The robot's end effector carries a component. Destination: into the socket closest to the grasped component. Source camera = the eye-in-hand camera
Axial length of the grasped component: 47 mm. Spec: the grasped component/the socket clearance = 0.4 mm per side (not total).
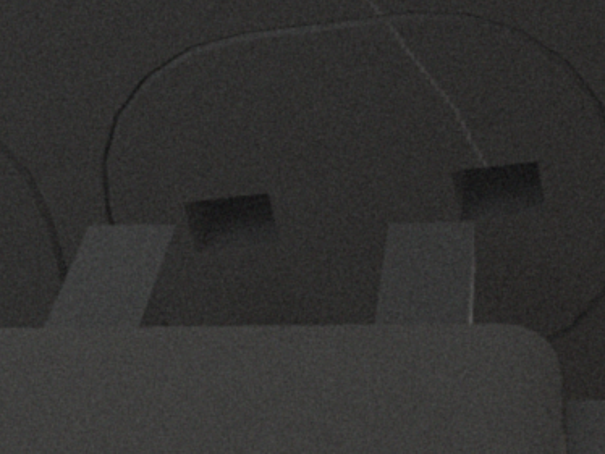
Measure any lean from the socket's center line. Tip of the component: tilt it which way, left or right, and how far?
2° to the right

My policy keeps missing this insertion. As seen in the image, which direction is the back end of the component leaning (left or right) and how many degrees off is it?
Right, 2 degrees

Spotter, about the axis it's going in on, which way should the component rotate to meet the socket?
Counterclockwise

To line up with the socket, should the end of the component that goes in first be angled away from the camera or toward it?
toward

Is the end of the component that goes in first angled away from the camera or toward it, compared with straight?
away

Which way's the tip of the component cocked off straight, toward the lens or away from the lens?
Away

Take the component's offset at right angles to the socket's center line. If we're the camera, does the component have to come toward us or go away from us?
away from us

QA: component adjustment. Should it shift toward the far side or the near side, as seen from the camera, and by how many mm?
Far side, 2 mm

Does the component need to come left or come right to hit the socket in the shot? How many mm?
Right, 5 mm
